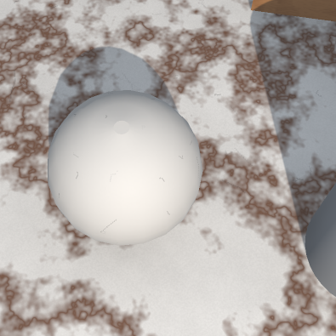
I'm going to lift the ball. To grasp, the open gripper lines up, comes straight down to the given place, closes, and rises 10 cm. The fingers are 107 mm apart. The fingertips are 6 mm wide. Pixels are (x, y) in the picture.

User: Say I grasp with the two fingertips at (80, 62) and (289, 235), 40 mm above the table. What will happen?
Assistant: It slips out as the fingers close.
